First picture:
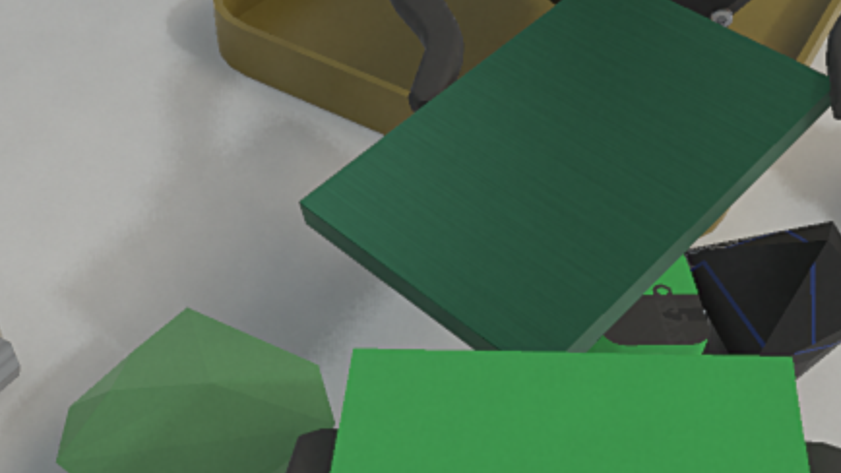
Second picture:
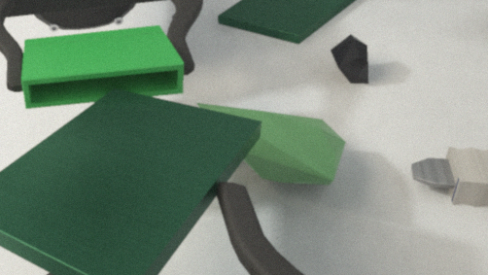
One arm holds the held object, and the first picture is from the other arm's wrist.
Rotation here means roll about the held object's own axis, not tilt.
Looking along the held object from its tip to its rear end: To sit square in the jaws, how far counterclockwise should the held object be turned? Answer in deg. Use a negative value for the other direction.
4
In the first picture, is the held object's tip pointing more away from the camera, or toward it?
Toward
